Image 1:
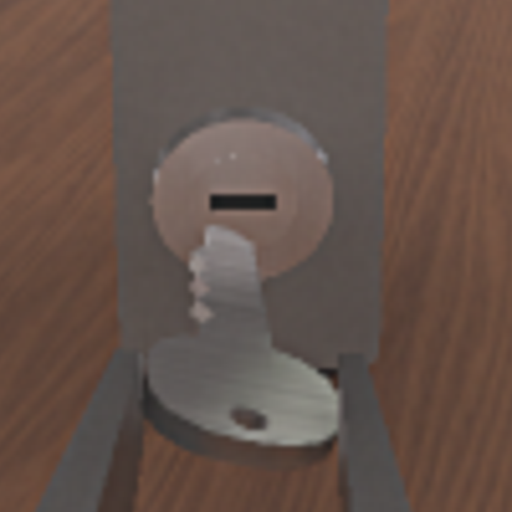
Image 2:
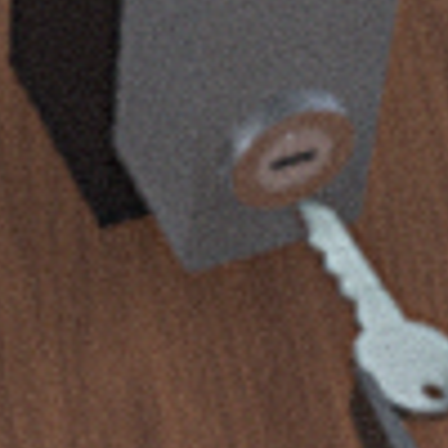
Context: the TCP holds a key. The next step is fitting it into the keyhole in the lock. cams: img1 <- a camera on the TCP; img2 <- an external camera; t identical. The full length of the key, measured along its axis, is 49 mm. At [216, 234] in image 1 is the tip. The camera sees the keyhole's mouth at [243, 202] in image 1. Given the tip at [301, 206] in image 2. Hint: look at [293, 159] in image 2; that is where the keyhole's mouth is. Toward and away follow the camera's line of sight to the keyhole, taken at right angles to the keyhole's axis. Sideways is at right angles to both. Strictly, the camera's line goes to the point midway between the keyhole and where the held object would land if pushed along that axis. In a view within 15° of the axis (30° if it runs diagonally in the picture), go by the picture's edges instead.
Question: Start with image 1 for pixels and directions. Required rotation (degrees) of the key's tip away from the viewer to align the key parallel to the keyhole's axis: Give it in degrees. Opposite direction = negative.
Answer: 0
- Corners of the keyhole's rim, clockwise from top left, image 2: [272, 161], [316, 148], [315, 158], [271, 171]
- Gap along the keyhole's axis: 10.7 mm
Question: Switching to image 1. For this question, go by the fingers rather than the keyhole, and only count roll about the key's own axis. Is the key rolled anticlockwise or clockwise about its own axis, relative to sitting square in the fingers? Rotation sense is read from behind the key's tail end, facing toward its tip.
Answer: Clockwise
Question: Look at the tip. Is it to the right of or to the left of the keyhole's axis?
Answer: Left
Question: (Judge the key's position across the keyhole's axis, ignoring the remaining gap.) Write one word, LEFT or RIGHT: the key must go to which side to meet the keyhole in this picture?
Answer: RIGHT
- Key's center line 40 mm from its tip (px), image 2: [412, 373]
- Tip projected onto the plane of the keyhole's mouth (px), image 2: [274, 163]
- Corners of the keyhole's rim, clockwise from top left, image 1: [210, 194], [275, 193], [275, 210], [210, 211]
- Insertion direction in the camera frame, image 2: [-0.36, -0.77, 0.53]
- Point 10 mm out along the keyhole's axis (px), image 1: [245, 234]
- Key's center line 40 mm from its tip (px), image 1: [240, 402]
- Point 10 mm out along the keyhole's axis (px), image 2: [318, 199]
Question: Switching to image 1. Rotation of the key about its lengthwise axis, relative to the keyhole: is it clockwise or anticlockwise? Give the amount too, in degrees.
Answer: Clockwise, 15°
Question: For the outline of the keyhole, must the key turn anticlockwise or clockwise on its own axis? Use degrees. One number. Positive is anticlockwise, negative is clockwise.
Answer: 15
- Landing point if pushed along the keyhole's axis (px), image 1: [214, 199]
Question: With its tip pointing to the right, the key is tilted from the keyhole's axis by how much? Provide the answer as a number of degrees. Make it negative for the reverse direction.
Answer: -2
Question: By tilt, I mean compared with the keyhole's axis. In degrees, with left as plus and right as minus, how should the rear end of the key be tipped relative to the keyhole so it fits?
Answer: +2°
